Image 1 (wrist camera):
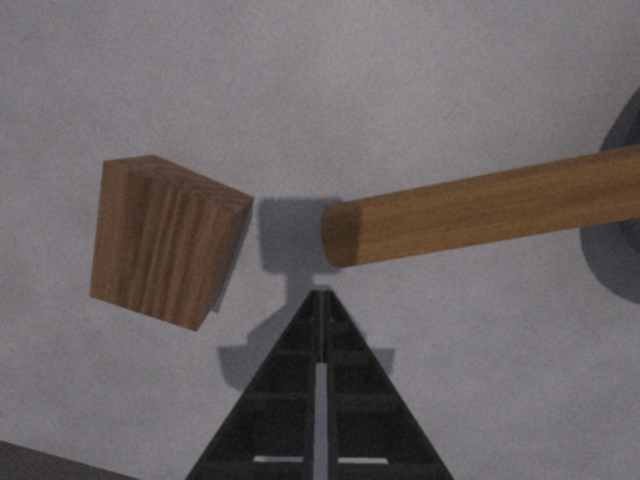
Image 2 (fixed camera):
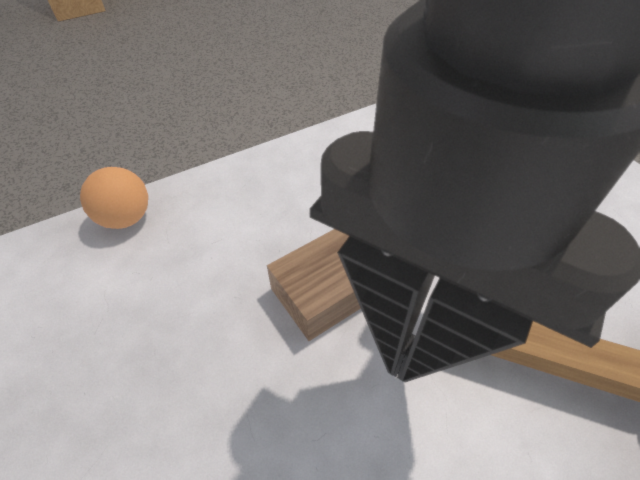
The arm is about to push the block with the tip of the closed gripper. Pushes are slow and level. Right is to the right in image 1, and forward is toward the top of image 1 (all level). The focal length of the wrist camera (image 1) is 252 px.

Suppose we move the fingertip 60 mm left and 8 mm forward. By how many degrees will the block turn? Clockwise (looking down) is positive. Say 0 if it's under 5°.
27

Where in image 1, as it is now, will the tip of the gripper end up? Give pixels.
(193, 285)

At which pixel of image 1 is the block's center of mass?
(175, 244)

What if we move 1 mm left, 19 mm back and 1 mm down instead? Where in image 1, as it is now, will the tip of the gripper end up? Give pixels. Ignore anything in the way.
(318, 330)

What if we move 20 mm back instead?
(321, 334)
